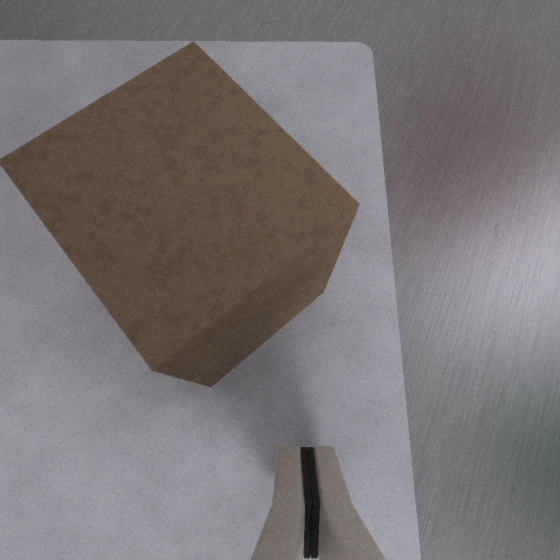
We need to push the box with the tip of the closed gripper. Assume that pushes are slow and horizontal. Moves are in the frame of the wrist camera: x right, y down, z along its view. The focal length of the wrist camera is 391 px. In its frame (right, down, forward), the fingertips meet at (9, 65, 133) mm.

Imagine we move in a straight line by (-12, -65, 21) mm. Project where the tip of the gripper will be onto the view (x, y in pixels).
(273, 281)

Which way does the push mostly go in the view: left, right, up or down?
up

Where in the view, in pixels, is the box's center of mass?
(203, 244)

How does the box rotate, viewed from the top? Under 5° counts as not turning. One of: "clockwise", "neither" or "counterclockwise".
counterclockwise
